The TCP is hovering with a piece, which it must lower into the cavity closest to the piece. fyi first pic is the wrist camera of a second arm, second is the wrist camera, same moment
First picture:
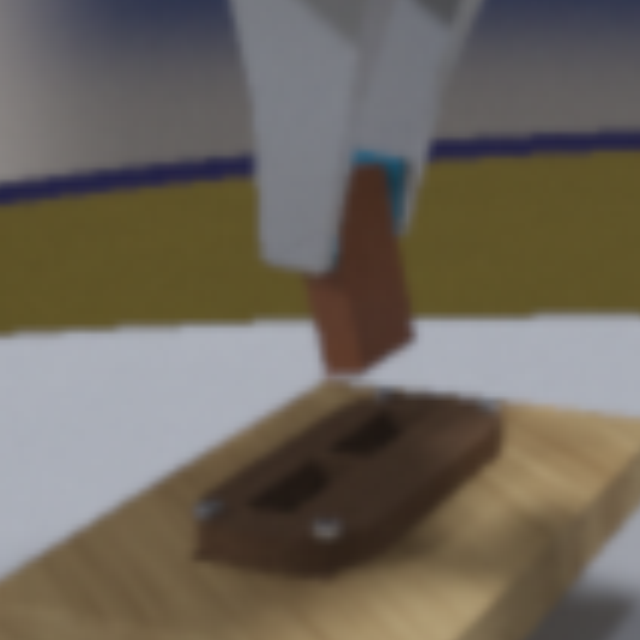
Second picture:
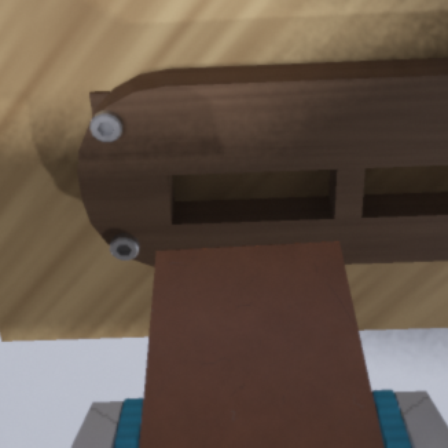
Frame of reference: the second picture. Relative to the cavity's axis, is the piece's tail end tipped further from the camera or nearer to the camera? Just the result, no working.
further

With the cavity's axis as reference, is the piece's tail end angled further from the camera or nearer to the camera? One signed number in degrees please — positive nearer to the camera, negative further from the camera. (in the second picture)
-10

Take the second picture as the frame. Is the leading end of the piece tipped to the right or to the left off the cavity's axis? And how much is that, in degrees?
0°

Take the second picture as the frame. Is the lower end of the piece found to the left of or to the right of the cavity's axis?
left

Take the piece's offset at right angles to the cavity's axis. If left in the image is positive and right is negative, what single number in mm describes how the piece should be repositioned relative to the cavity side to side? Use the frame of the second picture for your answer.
-1.1 mm

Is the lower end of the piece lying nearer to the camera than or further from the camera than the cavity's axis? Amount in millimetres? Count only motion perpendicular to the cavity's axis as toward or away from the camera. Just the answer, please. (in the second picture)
1.1 mm further

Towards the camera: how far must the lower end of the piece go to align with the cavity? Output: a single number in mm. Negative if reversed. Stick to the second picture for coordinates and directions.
1.1

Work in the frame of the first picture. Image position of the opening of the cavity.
(377, 432)

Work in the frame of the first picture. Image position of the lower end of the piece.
(372, 359)

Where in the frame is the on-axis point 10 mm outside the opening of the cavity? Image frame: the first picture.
(376, 379)

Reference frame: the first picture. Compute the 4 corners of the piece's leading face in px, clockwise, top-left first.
(325, 379), (381, 344), (417, 341), (363, 376)

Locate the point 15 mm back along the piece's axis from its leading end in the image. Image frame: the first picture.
(356, 278)

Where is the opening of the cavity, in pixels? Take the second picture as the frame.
(252, 197)

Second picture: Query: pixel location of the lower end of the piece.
(248, 263)

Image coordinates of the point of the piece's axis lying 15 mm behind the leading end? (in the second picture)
(255, 370)

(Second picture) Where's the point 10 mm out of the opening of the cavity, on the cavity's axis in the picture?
(255, 240)

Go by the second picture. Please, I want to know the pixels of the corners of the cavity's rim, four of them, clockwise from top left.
(166, 175), (337, 169), (334, 218), (171, 224)

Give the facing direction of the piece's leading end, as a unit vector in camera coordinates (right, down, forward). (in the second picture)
[-0.02, -0.61, 0.79]

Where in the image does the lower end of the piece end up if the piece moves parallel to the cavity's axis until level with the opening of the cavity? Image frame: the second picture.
(245, 204)

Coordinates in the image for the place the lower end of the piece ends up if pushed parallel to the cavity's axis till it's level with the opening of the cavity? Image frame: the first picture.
(374, 429)
